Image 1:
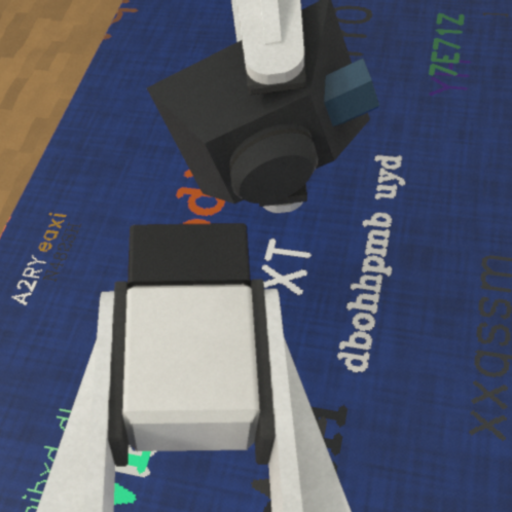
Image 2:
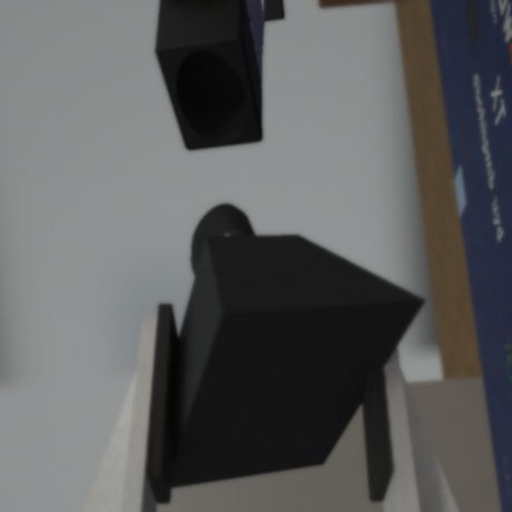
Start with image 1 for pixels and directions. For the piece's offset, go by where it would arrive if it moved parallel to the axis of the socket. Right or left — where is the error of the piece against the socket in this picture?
Right

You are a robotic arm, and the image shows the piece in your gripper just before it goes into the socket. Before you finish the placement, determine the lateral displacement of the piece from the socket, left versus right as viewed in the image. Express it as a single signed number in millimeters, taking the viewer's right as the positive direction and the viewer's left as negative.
+16.2 mm

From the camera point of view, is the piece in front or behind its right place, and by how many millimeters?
In front, 1.0 mm

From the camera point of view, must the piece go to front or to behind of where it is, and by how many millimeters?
To behind, 1.0 mm

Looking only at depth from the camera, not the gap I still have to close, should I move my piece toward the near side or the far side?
Toward the far side.

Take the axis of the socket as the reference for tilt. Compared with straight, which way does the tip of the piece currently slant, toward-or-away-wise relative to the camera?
Toward the camera

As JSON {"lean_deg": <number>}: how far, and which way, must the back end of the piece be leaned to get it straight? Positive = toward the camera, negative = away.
{"lean_deg": 18}

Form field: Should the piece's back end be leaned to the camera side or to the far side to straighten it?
The back end should be leaned 18° to the camera side.
